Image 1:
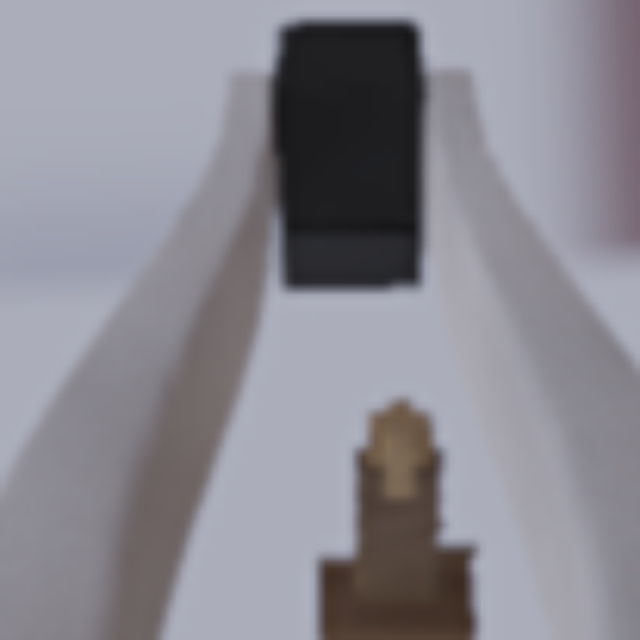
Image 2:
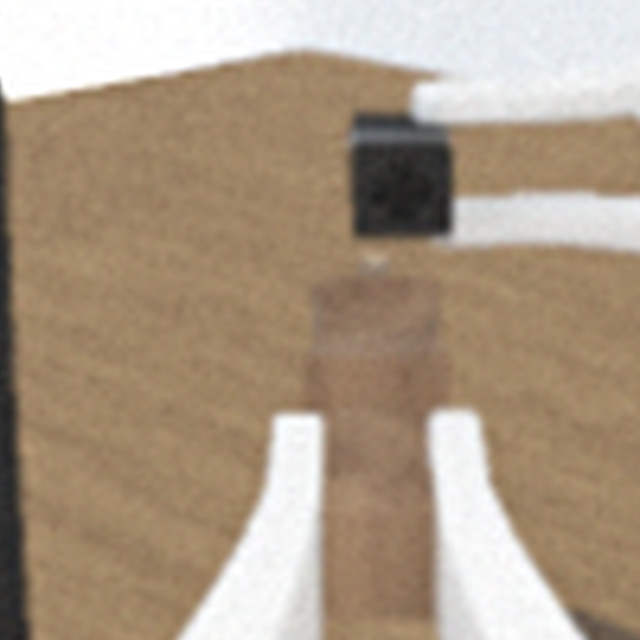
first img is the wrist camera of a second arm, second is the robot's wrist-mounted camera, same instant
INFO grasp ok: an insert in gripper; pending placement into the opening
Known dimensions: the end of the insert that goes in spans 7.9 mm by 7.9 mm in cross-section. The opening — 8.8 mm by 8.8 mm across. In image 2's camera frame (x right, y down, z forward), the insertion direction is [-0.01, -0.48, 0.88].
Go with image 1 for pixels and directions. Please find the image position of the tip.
[400, 418]
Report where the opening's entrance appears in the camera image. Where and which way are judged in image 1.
[351, 247]
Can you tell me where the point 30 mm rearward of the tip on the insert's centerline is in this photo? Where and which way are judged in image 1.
[396, 588]
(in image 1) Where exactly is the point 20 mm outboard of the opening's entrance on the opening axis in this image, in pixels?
[353, 390]
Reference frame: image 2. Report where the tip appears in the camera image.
[374, 284]
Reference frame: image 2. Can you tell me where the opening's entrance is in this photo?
[401, 191]
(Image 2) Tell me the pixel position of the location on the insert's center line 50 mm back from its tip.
[376, 424]
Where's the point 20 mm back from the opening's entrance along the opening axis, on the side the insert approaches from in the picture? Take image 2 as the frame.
[404, 226]
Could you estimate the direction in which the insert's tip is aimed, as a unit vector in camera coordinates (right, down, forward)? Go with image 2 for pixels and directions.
[-0.01, -0.47, 0.88]
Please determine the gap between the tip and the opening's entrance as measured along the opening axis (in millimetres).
28.1 mm
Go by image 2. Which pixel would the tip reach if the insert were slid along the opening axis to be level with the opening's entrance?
[373, 228]
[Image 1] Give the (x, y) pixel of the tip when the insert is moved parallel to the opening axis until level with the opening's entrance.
[402, 224]
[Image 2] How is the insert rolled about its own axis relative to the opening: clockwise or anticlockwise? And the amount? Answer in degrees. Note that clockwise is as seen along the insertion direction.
0.0°
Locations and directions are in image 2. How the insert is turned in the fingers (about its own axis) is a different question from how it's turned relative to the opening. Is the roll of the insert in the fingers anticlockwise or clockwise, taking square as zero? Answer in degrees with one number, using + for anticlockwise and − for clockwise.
0.0
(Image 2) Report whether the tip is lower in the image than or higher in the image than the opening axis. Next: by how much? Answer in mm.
lower, 5.5 mm
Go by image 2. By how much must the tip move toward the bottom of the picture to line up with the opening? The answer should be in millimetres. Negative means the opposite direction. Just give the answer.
-5.5
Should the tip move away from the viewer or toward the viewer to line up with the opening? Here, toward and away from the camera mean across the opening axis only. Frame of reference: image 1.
toward
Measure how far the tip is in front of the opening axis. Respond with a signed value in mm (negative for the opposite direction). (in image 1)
-4.1
